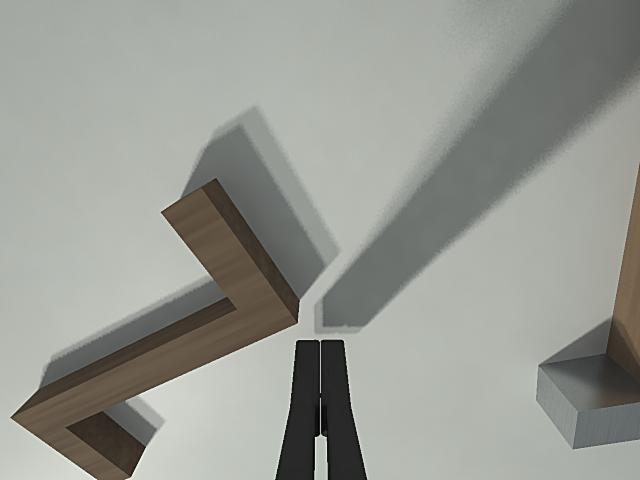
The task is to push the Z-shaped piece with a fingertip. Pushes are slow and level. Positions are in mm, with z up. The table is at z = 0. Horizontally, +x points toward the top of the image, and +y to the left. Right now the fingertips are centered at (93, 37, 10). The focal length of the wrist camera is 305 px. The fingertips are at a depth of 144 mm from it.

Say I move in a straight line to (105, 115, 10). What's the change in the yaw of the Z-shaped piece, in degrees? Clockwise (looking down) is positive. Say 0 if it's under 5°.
-24

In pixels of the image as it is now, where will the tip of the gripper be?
(148, 333)

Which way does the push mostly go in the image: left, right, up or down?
left

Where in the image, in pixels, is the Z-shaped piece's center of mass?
(151, 360)
